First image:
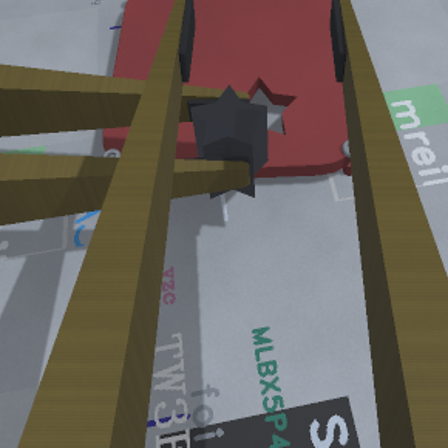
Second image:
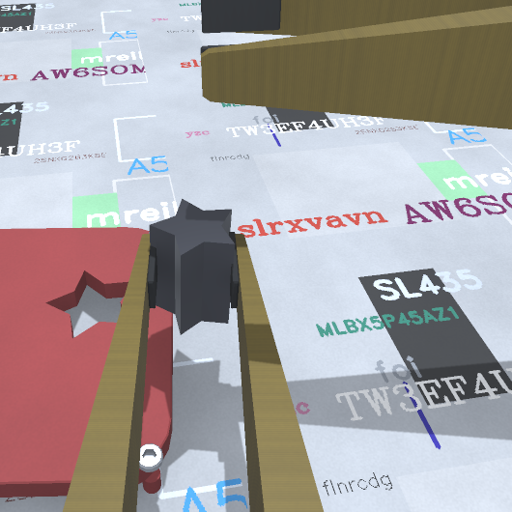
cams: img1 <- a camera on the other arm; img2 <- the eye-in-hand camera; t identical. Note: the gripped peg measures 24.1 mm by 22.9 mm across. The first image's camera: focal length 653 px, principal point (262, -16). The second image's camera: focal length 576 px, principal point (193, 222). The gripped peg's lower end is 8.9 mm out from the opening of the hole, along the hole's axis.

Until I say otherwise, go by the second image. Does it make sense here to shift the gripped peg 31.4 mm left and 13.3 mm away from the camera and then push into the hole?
Yes. It's already straight, so go ahead.
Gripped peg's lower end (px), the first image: (233, 171)
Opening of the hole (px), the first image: (260, 108)
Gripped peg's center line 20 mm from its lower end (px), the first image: (230, 138)
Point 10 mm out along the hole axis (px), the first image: (259, 92)
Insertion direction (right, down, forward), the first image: [0.02, 0.74, 0.67]
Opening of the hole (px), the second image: (93, 302)
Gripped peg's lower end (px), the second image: (193, 304)
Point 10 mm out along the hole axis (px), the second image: (90, 280)
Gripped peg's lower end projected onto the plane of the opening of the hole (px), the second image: (193, 323)
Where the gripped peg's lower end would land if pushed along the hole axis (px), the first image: (234, 184)
